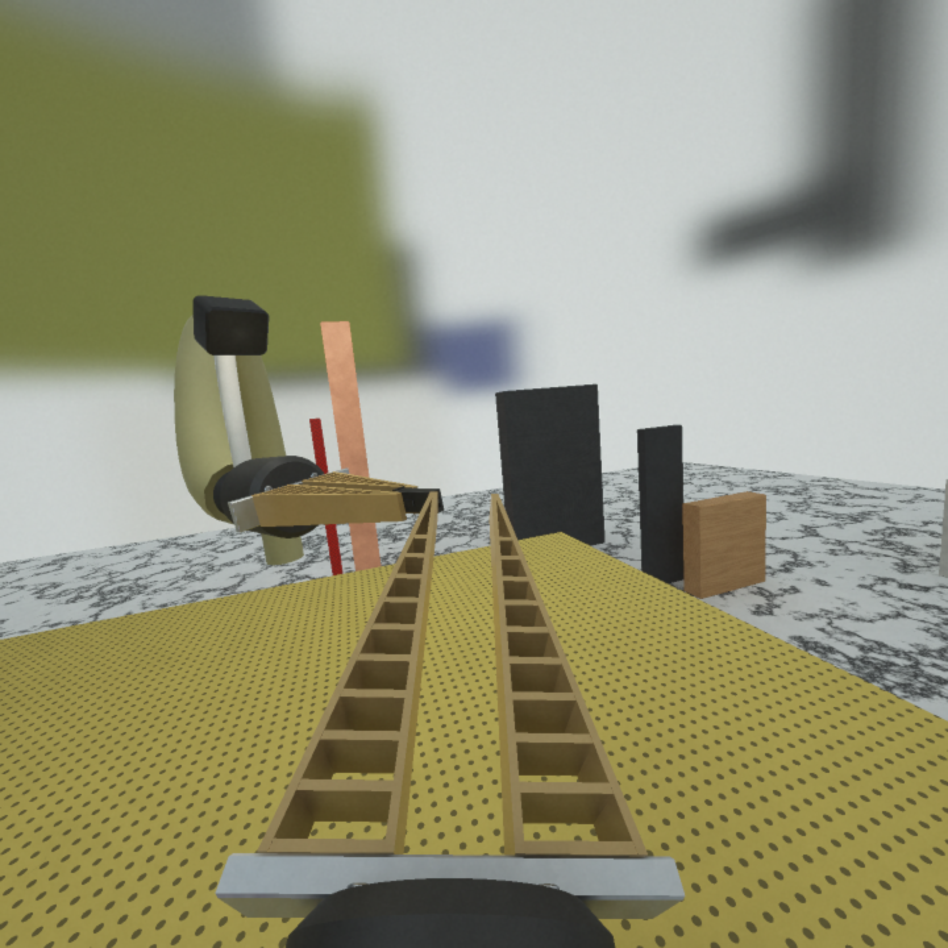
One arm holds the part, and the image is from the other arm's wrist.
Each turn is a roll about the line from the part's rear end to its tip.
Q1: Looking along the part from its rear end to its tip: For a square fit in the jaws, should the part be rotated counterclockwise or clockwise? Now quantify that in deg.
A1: 0 degrees
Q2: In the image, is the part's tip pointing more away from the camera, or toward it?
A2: Toward
